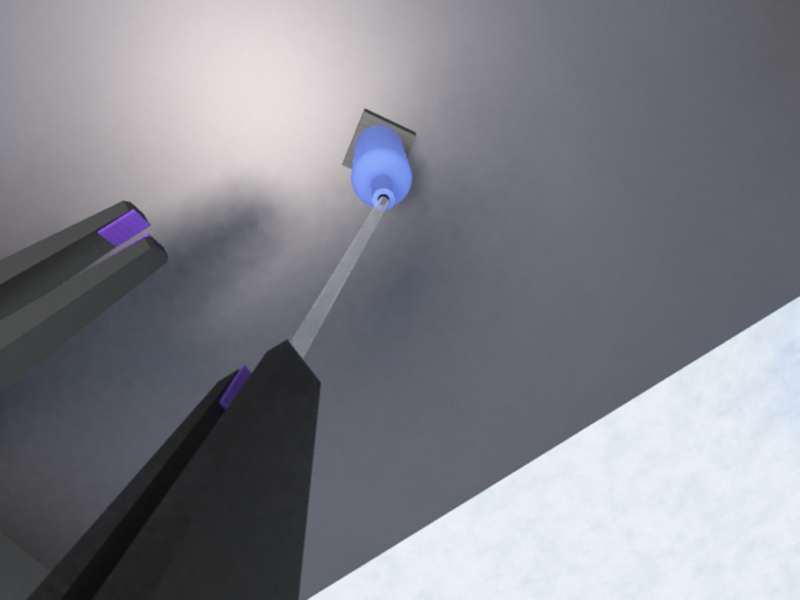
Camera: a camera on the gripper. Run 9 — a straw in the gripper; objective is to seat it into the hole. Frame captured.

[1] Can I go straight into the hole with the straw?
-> No. Tilt the straw's back end 11 deg to the right, pivoting on its tip. Move the straw 2 mm toward the bottom of the picture. Then guide it straight in.
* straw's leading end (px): (383, 201)
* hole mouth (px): (383, 199)
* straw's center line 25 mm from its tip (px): (374, 217)
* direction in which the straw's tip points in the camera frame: [0.15, -0.45, 0.88]
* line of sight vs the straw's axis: 19 deg
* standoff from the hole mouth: 12 mm
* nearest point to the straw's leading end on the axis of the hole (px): (384, 206)
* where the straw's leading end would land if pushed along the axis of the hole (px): (383, 195)
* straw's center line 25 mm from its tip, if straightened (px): (385, 216)
